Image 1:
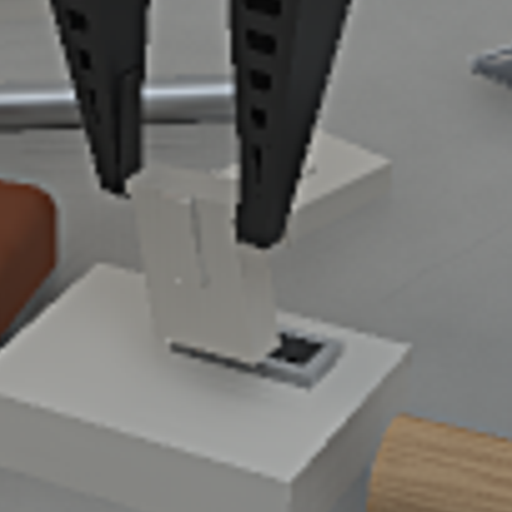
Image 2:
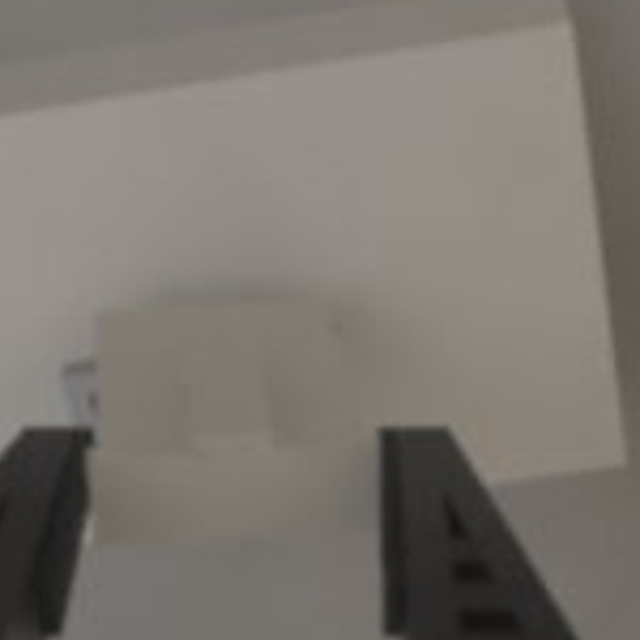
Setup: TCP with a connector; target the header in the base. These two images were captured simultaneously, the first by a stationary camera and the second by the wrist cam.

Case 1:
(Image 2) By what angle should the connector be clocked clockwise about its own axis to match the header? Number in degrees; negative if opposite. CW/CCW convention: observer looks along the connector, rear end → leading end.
-10

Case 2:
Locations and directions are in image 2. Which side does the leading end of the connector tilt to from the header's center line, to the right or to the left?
Left

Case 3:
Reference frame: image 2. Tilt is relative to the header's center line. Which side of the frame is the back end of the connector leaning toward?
Right

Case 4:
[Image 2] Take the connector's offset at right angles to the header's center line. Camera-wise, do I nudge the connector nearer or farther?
farther

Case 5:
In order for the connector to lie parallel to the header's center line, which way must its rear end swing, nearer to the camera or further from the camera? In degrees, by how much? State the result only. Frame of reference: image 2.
4 deg further

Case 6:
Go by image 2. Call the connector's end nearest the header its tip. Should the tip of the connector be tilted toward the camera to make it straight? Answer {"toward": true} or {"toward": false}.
{"toward": true}
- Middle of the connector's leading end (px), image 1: [217, 342]
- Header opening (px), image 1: [256, 339]
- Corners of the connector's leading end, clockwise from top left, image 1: [155, 339], [181, 319], [280, 346], [254, 366]
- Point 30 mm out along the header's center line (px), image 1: [260, 176]
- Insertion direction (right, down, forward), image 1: [0.06, 0.84, 0.55]
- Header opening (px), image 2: [209, 413]
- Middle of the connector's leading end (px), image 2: [210, 339]
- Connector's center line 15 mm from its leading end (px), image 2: [223, 414]
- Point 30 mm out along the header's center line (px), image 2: [185, 604]
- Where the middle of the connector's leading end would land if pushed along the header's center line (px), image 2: [213, 319]
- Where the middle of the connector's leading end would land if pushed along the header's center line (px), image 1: [217, 363]
